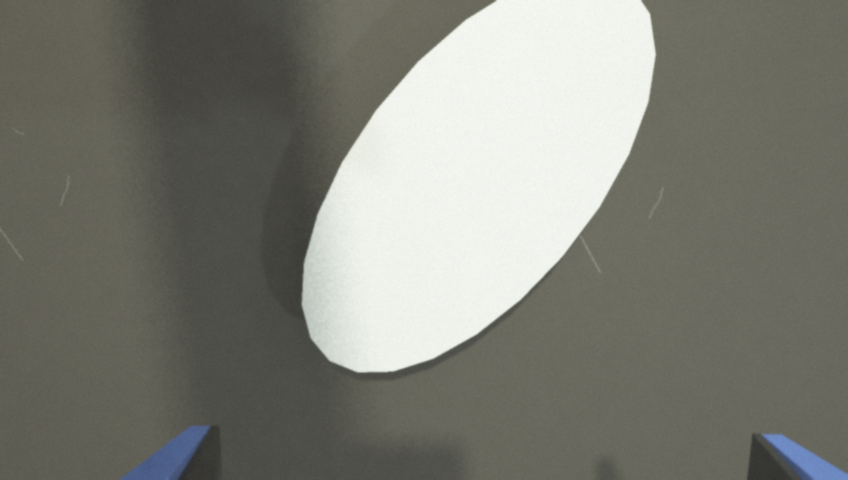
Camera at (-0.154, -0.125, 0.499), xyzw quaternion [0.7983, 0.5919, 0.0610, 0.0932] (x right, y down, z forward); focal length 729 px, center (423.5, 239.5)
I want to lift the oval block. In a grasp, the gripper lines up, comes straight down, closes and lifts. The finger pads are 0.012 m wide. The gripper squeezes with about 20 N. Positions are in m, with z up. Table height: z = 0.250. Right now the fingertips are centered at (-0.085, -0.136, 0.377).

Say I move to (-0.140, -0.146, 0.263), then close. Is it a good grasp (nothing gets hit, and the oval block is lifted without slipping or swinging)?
No
